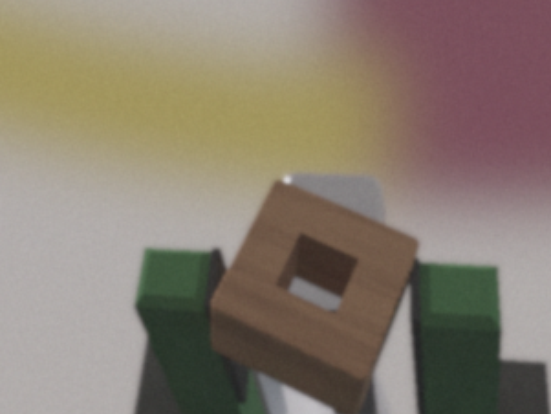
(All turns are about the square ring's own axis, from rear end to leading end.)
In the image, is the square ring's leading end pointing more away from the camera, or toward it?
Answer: Toward
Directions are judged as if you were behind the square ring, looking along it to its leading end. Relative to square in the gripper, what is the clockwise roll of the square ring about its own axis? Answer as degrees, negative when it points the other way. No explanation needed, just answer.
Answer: -19
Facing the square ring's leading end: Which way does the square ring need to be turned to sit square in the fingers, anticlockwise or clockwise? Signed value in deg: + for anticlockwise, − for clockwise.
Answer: 19
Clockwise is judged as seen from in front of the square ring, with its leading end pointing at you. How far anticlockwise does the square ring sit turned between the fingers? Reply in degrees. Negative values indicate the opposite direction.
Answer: -19
